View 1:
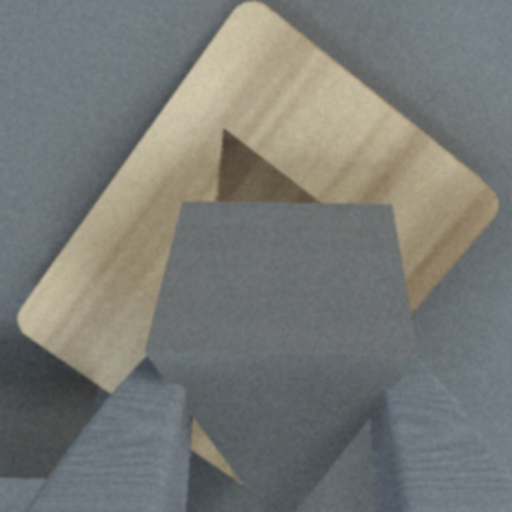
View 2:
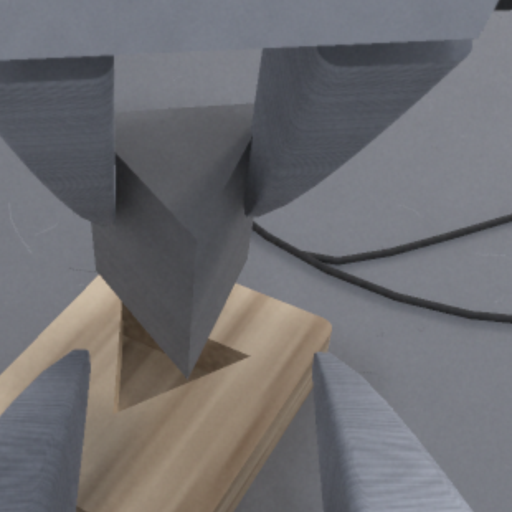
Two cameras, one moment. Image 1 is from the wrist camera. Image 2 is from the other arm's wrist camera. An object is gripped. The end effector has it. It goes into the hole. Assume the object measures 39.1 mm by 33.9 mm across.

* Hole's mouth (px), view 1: x=267, y=232
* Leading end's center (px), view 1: x=286, y=256
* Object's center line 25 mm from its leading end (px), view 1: x=283, y=322
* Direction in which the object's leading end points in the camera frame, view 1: [0.04, -0.53, 0.85]
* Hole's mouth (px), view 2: x=162, y=355
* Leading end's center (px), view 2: x=177, y=301
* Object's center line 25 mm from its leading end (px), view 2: x=179, y=238
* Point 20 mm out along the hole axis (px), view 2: x=161, y=300
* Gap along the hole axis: 0.0195 m
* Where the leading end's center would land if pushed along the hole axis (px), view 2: x=176, y=354
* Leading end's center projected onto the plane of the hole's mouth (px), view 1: x=286, y=233
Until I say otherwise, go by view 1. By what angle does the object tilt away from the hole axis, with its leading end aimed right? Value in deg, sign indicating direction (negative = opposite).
1
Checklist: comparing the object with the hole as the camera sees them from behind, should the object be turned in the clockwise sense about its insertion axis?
Yes
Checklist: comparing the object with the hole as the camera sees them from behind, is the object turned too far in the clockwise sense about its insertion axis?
No
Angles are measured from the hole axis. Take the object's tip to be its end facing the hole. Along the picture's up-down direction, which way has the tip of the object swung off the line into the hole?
Upward
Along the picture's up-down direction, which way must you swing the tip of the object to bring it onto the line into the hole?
Downward
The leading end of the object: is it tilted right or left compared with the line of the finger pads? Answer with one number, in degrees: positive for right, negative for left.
1
